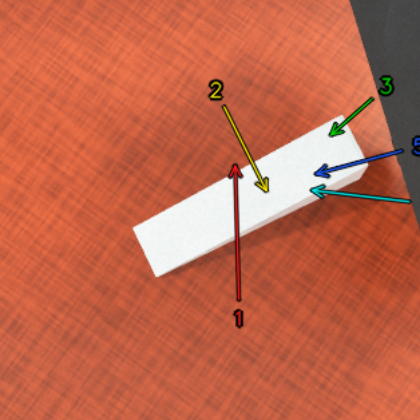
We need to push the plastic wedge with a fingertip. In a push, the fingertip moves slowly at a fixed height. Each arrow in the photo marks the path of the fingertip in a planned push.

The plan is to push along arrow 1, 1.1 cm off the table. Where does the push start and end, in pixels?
From (238, 299) to (235, 165)

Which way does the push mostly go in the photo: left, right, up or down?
up

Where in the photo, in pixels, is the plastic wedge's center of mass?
(275, 186)

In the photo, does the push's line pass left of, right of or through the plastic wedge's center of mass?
Left of it

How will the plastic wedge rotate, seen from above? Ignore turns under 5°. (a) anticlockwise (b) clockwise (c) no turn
b
